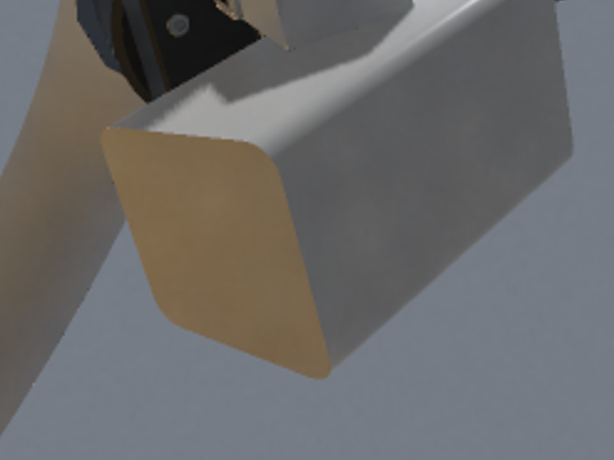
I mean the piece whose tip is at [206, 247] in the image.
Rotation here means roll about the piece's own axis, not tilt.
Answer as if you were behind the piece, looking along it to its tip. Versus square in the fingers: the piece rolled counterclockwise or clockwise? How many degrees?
0 degrees
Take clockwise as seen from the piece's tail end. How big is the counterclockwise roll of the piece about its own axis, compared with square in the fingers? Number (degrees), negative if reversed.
0
